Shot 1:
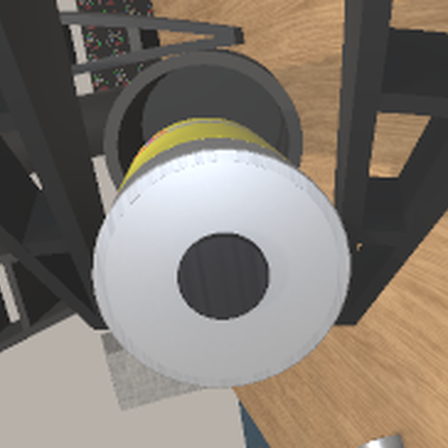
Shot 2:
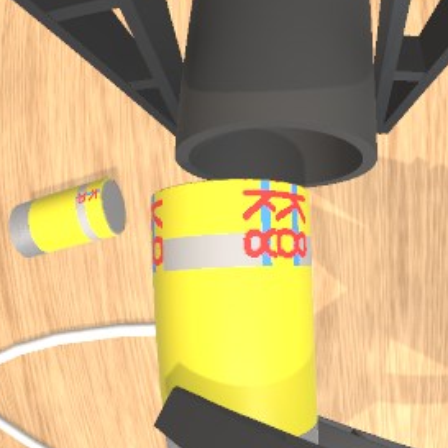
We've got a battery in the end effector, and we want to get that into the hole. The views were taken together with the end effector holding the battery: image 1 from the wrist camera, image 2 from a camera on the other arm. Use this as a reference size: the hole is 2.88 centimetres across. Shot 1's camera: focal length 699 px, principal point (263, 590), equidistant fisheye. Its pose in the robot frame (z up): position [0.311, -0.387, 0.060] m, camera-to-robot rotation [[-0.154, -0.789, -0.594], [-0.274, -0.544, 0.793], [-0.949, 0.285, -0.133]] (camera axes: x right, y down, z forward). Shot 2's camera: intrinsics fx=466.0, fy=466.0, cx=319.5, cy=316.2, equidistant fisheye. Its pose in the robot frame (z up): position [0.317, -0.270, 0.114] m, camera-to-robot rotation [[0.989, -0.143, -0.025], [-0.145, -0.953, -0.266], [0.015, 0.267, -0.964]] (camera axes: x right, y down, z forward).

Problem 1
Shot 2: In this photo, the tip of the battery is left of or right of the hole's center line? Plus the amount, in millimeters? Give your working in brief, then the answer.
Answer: Tip at (230, 194), hole at (275, 161)
Gap along the axis ≈ 5.7 mm
Pushed straight in, it lands at (231, 161)
Its miss has a component of 44.5 px left
Scale that way ≈ 6.01 px/mm
Offset = 44.5 / 6.01 = 7.4 mm
Final answer: 7.4 mm left

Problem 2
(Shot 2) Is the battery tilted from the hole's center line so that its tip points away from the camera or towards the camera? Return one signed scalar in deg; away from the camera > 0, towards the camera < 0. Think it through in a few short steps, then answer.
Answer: If it were straight, the battery would be seen about 75° from end-on
It's seen about 79° from end-on
Its rear end leans 79 - 75 = 4° away from the camera, so its tip points towards the camera
Final answer: -4

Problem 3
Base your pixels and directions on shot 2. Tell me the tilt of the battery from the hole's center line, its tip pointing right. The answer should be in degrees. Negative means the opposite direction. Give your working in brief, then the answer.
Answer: Tip at (230, 194)
30 mm back along its center line: (237, 375)
If it were straight, that would be at (228, 378)
The difference has a component of 8.8 px right
At about 6.08 px/mm, that's 8.8 / 6.08 = 1.4 mm
Its rear end leans asin(1.4 / 30) = 3° that way, so its tip points left
Final answer: -3
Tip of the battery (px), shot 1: (205, 192)
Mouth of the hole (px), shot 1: (202, 145)
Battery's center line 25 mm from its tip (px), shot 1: (211, 223)
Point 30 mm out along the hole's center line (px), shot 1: (190, 178)
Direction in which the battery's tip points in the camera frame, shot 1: [-0.11, -0.67, 0.73]
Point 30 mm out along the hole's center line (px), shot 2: (274, 343)
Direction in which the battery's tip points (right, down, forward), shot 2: [-0.04, -1.00, -0.09]
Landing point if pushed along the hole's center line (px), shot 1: (206, 186)

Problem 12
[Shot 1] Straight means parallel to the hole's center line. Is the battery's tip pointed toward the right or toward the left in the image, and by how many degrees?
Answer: Toward the left, 5°

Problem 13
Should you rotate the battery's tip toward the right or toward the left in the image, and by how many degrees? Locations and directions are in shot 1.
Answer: Toward the right, 5°
